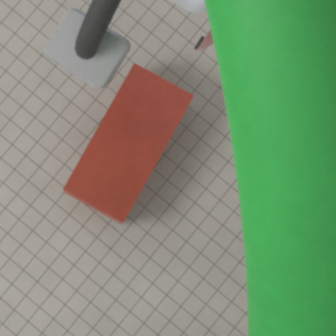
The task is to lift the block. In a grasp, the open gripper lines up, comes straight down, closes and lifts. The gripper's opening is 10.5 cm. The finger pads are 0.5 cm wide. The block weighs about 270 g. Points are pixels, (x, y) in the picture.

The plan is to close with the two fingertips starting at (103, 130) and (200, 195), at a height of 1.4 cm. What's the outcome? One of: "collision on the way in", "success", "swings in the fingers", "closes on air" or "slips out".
collision on the way in
